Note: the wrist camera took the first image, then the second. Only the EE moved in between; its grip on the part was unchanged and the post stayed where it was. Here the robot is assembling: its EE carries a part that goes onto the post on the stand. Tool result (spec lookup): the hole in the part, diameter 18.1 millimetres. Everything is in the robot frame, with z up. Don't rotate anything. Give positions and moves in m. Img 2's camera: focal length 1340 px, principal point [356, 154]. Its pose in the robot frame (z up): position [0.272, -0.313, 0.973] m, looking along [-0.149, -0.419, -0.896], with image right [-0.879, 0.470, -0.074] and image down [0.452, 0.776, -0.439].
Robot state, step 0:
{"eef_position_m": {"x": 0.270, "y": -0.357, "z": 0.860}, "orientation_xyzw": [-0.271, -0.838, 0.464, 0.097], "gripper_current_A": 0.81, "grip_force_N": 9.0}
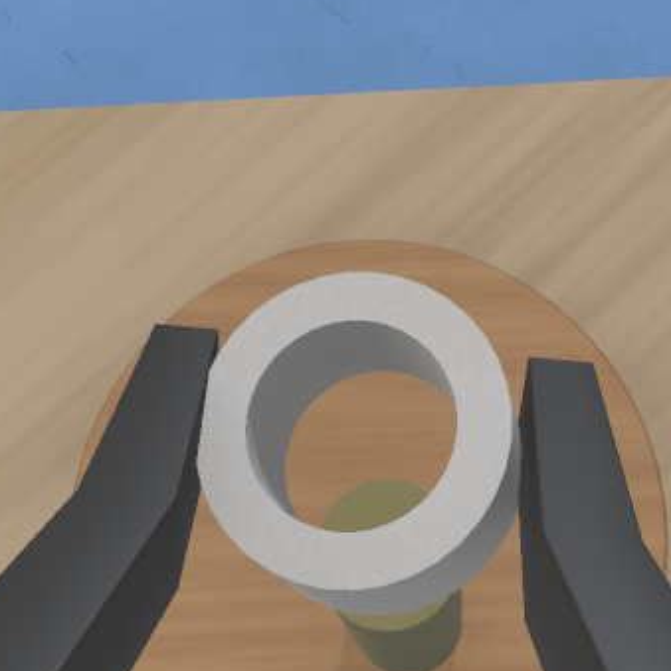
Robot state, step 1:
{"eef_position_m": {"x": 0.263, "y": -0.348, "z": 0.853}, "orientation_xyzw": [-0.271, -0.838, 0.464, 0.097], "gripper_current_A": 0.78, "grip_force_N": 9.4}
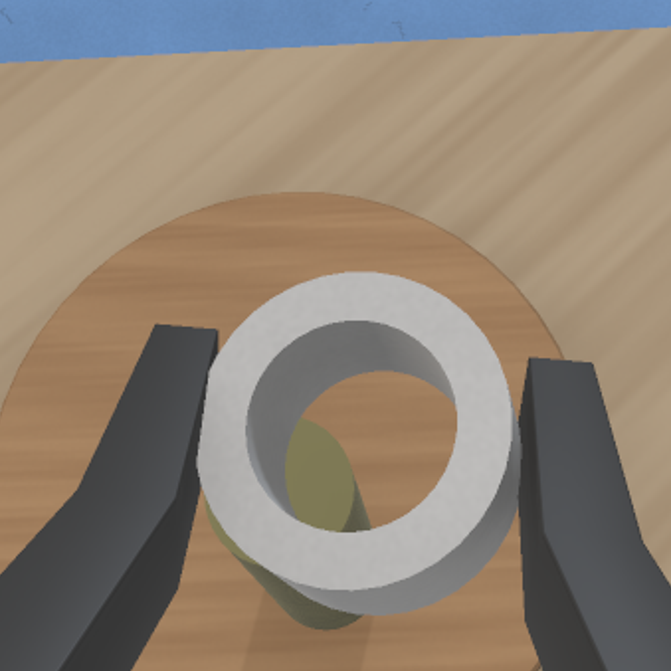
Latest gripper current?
0.78 A
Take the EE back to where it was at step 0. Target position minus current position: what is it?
{"x": 0.007, "y": -0.009, "z": 0.007}
